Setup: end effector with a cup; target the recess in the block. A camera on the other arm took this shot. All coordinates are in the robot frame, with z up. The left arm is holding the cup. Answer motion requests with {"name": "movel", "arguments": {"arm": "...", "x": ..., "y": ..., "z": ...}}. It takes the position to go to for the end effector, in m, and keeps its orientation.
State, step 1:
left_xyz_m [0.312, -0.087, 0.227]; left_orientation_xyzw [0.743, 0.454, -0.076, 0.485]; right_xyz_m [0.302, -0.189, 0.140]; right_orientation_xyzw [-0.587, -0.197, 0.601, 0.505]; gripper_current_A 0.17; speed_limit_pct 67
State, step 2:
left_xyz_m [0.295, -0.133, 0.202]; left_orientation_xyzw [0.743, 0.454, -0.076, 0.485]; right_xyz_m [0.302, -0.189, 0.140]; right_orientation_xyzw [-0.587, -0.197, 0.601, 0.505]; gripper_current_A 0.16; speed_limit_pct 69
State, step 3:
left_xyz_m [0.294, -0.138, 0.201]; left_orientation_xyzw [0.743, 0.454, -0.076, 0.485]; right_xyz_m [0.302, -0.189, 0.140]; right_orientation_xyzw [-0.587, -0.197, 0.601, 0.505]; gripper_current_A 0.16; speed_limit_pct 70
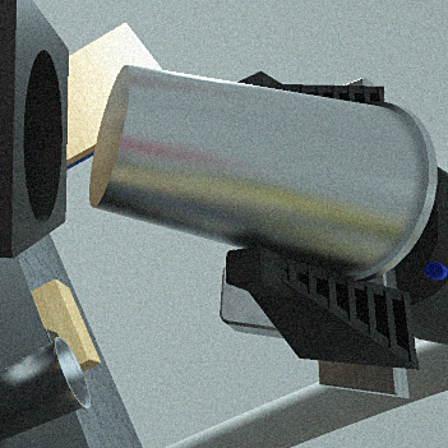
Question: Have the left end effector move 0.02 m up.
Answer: {"name": "movel", "arguments": {"arm": "left", "x": 0.294, "y": -0.138, "z": 0.221}}
